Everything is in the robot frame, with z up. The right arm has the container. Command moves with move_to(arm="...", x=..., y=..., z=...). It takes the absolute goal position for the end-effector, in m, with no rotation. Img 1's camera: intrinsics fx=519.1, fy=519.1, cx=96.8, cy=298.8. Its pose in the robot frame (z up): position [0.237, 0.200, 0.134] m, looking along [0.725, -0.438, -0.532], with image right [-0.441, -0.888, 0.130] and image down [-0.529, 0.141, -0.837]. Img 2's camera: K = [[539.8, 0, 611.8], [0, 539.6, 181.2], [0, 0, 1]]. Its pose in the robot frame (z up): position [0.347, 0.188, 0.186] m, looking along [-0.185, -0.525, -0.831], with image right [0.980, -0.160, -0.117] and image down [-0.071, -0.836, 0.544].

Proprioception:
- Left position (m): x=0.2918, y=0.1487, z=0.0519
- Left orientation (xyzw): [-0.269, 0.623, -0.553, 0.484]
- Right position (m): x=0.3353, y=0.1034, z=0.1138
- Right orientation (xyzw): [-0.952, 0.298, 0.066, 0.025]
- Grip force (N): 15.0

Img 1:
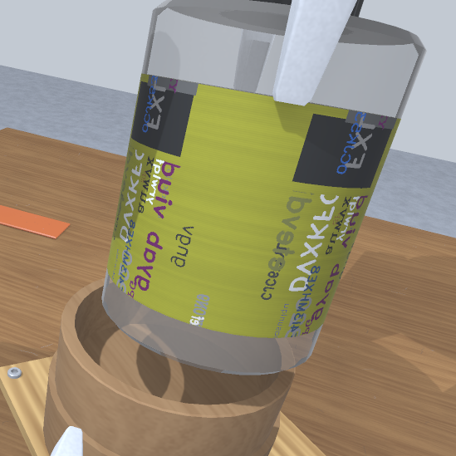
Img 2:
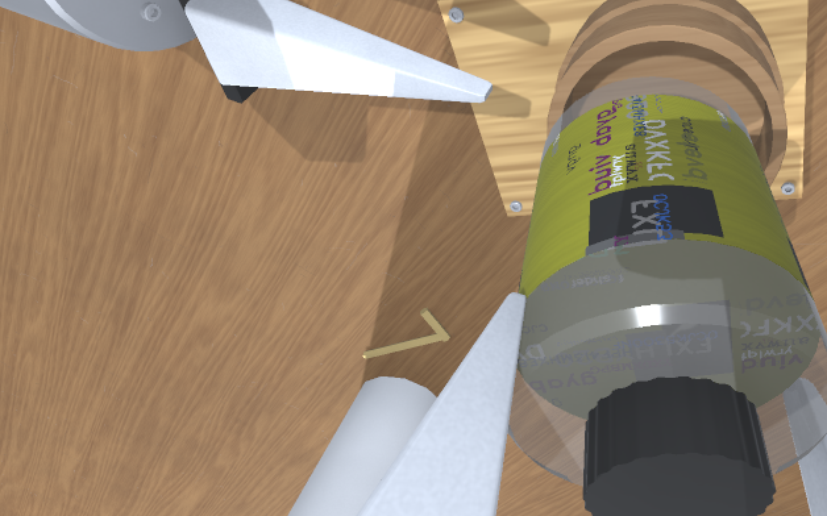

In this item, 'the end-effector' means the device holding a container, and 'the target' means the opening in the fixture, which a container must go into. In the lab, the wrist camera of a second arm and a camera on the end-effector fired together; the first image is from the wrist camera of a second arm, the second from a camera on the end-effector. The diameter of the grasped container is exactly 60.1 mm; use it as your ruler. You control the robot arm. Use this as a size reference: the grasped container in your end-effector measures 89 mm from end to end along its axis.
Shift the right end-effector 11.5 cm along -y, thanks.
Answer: move_to(arm="right", x=0.3353, y=-0.0116, z=0.1138)

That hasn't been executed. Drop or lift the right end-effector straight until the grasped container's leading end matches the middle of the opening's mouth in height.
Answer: move_to(arm="right", x=0.3353, y=0.1034, z=0.1072)

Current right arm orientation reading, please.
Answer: [-0.952, 0.298, 0.066, 0.025]
